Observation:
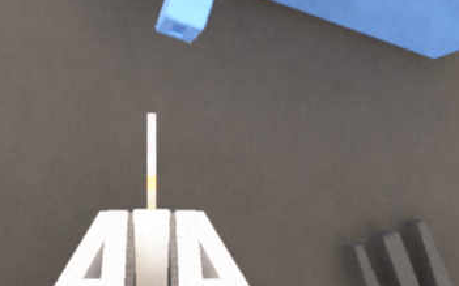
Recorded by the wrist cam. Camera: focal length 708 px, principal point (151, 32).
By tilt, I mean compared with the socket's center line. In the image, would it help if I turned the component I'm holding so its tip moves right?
Yes
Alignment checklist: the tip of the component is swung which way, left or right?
left
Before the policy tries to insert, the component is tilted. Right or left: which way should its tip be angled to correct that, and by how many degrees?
Right, 18 degrees
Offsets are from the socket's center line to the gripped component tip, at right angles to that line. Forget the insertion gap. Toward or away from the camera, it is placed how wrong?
Too much toward the camera
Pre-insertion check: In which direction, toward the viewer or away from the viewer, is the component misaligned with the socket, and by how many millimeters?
Toward the viewer, 2 mm
